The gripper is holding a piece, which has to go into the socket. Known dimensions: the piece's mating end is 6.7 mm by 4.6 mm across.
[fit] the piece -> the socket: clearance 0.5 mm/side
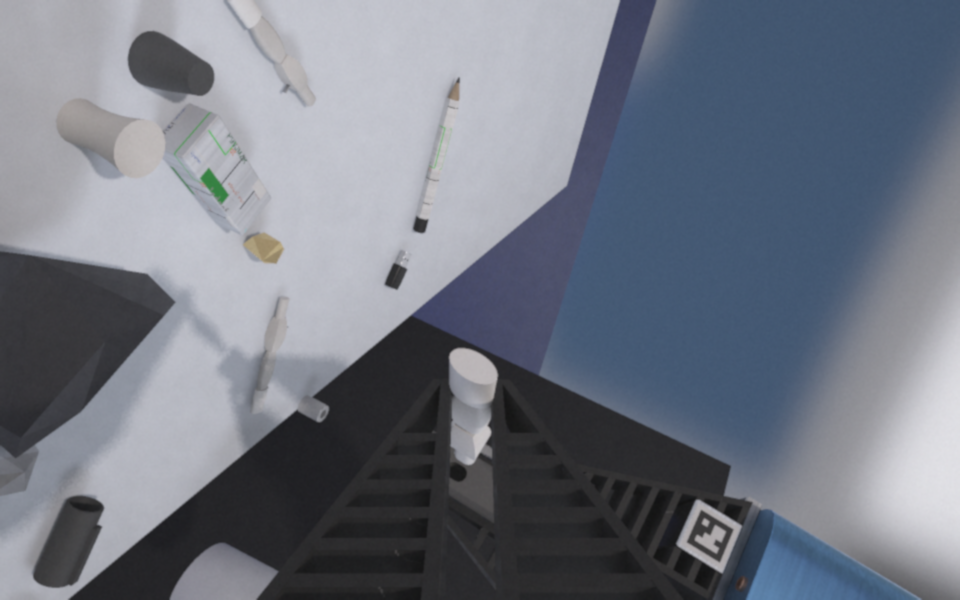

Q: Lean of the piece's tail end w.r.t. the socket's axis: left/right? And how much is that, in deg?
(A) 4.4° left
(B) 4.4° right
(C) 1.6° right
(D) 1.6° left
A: C
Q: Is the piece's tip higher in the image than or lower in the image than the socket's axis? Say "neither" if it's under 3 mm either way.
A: neither
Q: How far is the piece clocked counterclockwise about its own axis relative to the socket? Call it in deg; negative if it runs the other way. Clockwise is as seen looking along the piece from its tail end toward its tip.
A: -0.7
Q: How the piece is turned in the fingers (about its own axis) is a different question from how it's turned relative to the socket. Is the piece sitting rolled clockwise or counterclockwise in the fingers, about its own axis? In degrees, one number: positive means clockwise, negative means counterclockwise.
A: +31.7
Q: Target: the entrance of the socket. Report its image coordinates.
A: [456, 471]
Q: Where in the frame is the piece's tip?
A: [465, 455]
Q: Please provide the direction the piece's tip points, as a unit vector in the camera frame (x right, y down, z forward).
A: [-0.04, 0.43, 0.90]
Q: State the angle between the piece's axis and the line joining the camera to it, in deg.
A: 12.4°
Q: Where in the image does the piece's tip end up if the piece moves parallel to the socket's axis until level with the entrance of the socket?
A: [466, 472]
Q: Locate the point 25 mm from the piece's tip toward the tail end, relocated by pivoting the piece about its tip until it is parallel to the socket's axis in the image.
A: [464, 434]
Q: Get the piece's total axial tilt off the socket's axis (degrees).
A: 1.6°
